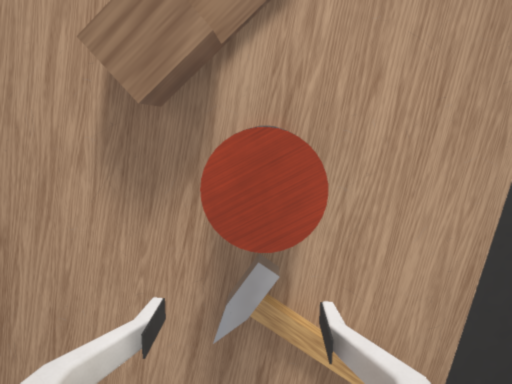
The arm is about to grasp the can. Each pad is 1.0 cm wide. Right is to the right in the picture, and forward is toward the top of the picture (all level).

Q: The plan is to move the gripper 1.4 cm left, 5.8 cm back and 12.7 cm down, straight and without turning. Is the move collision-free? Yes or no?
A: Yes
